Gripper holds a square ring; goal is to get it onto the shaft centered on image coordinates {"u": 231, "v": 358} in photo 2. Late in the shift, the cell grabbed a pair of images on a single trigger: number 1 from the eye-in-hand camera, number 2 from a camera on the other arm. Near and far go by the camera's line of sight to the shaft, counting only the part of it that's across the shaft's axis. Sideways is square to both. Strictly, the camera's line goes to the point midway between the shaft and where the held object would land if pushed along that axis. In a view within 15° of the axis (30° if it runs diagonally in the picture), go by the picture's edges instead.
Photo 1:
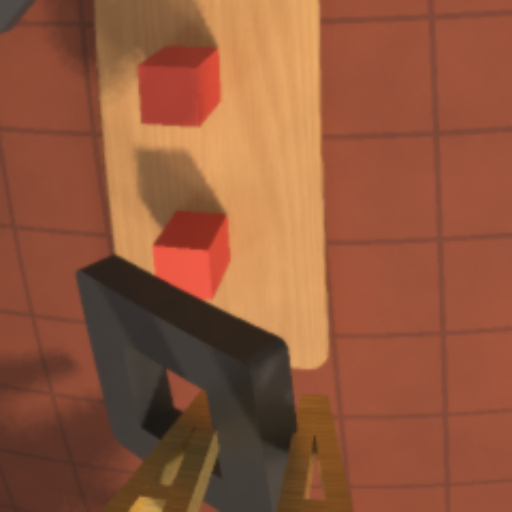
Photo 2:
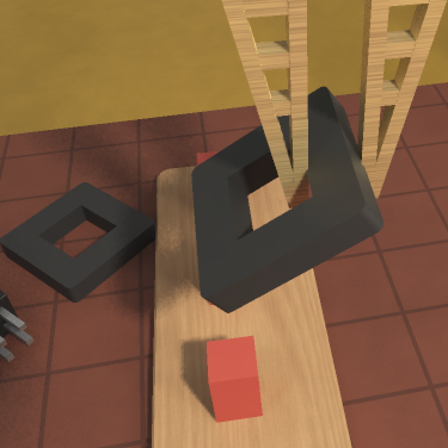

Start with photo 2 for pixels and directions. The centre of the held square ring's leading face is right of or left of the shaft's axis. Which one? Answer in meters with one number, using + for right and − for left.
0.0187
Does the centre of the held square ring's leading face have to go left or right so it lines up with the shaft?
Left
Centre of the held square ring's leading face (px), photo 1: (205, 388)
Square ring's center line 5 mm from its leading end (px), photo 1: (185, 401)
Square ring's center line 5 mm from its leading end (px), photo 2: (275, 194)
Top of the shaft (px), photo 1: (182, 273)
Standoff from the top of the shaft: 0.0535 m
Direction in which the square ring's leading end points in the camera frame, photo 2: [0.53, 0.51, 0.67]
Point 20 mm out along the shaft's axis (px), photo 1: (159, 313)
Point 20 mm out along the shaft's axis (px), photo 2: (225, 316)
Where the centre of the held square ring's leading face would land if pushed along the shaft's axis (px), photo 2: (292, 334)
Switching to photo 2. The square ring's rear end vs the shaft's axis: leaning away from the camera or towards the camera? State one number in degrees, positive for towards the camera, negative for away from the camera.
5
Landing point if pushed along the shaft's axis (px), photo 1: (256, 259)
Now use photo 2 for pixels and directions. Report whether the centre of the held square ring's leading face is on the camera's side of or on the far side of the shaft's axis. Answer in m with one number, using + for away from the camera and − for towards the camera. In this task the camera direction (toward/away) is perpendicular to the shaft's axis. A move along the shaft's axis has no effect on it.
0.0059
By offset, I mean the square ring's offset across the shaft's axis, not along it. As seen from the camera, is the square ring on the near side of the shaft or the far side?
far
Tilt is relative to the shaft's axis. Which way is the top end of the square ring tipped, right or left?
It's tipped left.
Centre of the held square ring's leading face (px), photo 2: (287, 205)
